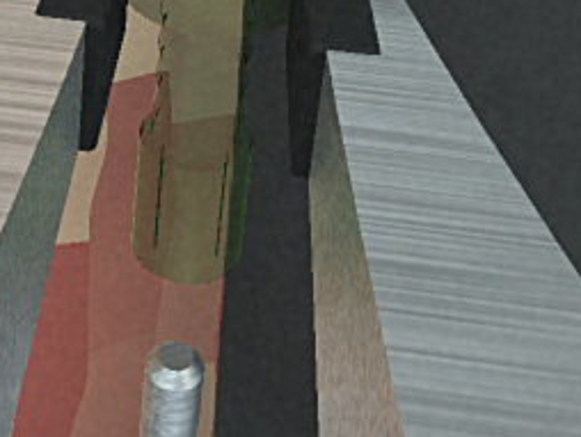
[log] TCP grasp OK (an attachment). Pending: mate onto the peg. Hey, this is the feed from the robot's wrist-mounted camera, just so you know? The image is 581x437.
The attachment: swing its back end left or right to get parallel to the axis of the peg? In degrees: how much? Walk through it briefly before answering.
Leading end at (186, 245)
20 mm back along its center line: (202, 66)
If it were straight, that would be at (203, 66)
The difference has a component of 0.6 px left
At about 10.93 px/mm, that's 0.6 / 10.93 = 0.1 mm
Its back end leans asin(0.1 / 20) = 0° that way
Answer: 0 degrees

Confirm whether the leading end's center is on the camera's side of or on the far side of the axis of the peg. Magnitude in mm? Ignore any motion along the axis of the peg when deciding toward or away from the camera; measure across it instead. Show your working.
Leading end at (186, 245), peg at (175, 356)
Gap along the axis ≈ 10.1 mm
Pushed straight on, it lands at (178, 327)
Its miss has a component of 28.7 px away from the camera
Scale that way ≈ 8.24 px/mm
Offset = 28.7 / 8.24 = 3.5 mm
Answer: Far side, 3.5 mm

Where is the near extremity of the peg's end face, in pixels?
(174, 371)

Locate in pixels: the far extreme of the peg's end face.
(177, 341)

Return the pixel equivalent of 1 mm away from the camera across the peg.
8.5

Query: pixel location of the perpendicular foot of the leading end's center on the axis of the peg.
(183, 271)
